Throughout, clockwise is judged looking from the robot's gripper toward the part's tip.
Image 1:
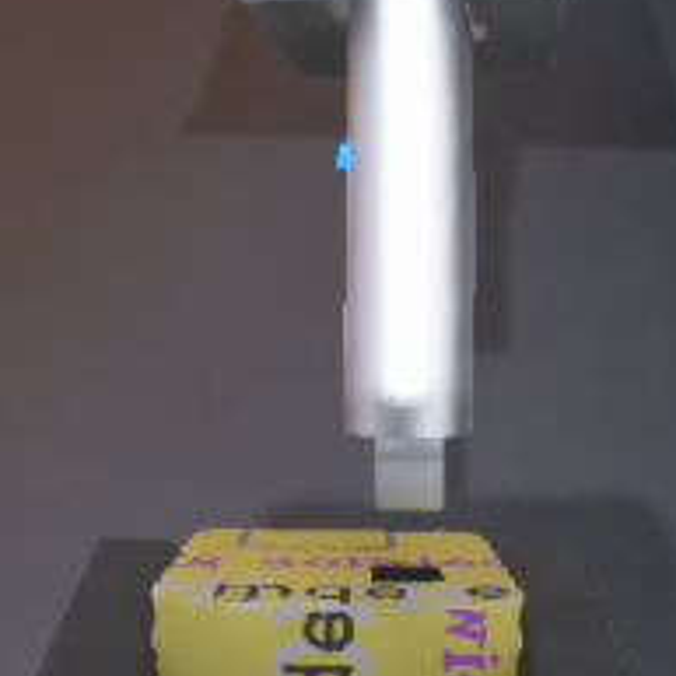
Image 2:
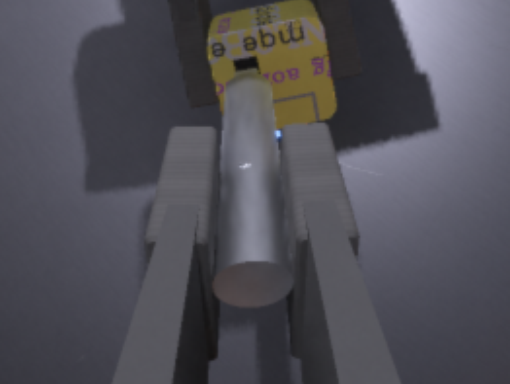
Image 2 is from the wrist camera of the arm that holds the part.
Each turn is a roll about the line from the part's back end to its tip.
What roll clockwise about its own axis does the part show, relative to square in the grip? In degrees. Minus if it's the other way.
-10
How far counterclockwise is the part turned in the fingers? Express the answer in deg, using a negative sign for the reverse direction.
10
